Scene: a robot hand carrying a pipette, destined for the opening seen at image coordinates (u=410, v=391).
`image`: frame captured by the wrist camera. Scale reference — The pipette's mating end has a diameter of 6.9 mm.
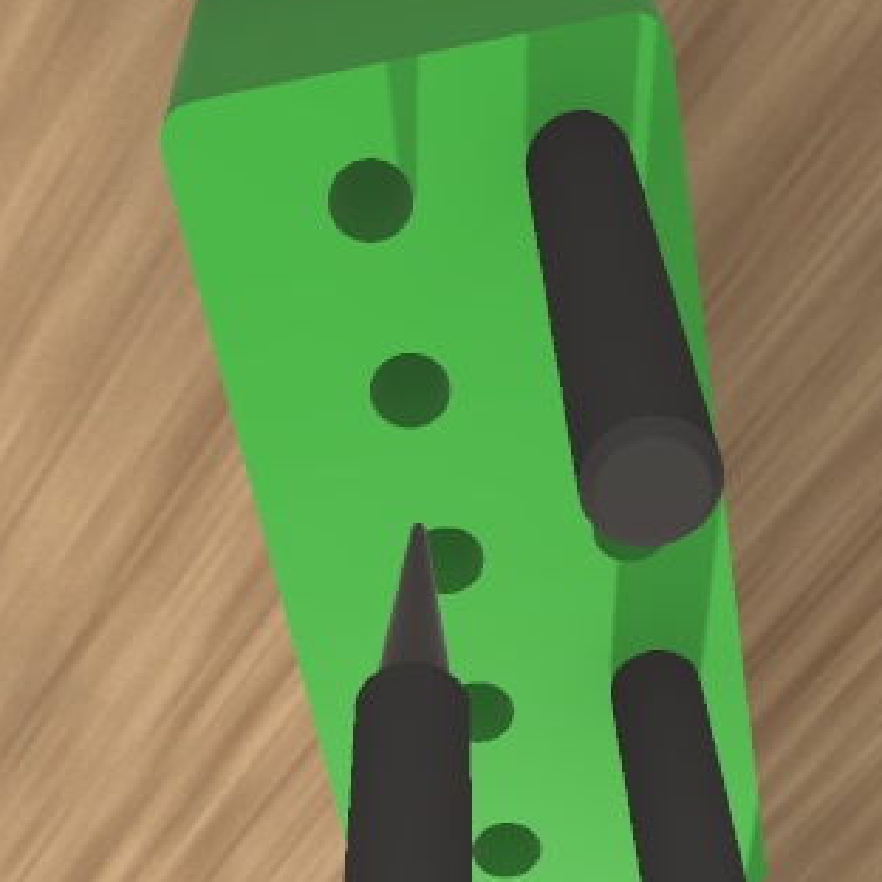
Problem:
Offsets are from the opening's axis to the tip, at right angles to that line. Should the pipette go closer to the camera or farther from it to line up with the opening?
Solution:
Closer
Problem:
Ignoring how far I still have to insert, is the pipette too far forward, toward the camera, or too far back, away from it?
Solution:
It's too far back.
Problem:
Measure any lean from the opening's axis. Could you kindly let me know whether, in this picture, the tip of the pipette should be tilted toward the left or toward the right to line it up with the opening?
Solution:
The tip should be tilted toward the left.
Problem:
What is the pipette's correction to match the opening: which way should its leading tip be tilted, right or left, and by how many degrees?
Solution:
Left, 2 degrees
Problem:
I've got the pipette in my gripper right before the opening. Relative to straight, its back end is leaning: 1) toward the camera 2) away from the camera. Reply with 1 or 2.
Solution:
2
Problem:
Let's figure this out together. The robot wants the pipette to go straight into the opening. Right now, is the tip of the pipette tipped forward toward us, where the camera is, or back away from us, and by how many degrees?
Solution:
Forward toward us, 3 degrees.
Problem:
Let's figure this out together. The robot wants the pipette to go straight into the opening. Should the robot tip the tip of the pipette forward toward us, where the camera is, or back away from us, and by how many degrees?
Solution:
Back away from us, 3 degrees.
